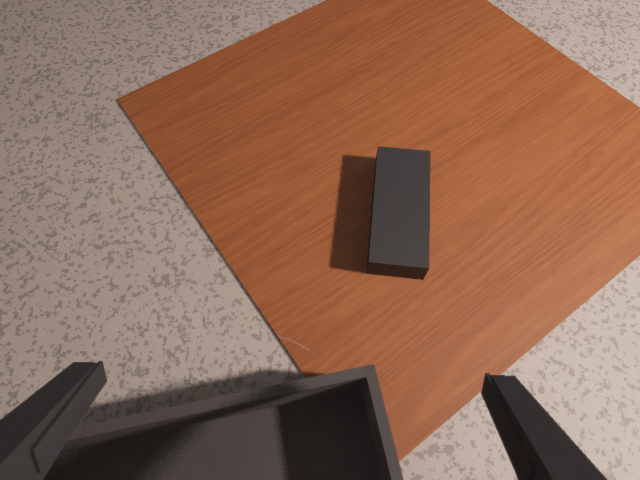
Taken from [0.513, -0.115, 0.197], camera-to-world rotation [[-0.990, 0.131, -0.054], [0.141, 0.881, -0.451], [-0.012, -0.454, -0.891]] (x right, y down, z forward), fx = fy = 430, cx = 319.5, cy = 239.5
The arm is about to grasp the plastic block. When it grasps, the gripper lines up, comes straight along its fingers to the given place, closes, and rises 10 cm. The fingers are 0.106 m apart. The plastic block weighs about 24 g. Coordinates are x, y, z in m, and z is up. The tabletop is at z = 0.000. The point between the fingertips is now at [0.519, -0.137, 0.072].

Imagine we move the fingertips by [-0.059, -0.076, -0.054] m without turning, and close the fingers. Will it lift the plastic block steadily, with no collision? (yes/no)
no
